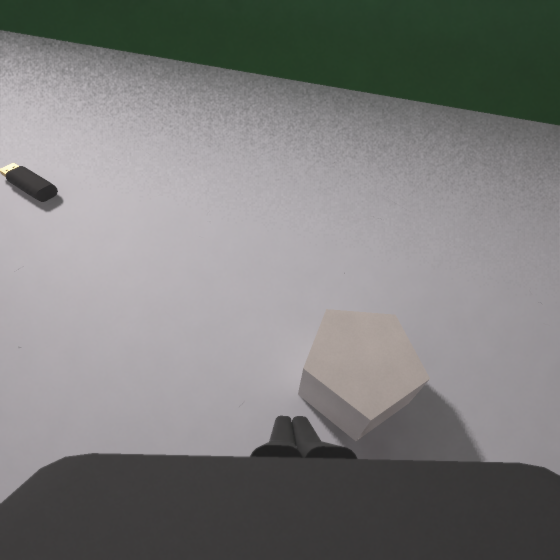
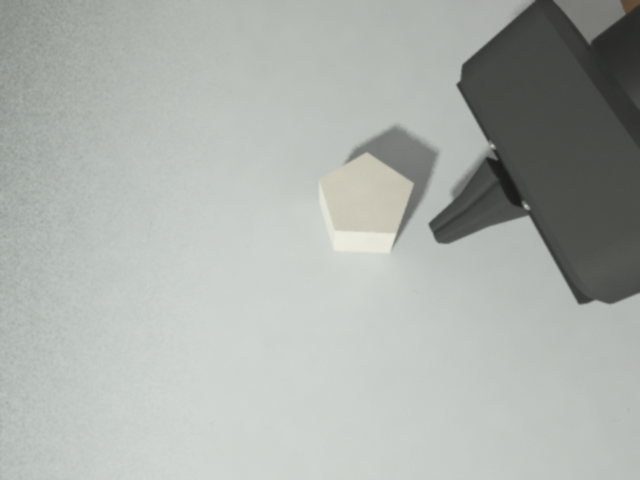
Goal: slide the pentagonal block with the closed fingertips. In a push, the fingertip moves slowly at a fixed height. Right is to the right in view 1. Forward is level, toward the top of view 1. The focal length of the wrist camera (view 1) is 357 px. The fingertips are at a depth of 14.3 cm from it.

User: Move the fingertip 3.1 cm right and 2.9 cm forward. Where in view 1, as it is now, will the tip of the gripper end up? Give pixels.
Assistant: (356, 366)

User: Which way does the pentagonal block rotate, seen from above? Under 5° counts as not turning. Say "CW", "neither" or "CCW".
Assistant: neither

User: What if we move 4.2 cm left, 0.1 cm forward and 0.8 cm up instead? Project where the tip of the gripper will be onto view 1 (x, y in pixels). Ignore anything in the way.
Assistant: (183, 421)
